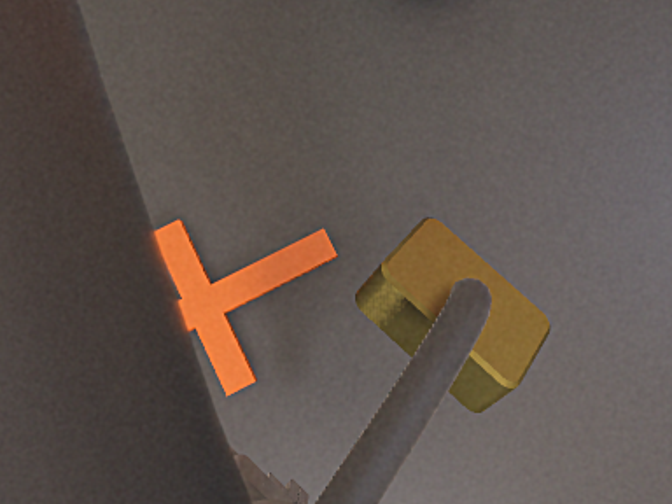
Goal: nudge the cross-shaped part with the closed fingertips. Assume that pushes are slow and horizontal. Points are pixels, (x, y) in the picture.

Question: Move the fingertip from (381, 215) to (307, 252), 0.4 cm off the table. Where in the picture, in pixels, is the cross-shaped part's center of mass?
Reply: (204, 306)

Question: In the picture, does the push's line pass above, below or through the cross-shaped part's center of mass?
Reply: Through it

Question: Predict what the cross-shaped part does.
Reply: It slides along with almost no turn.
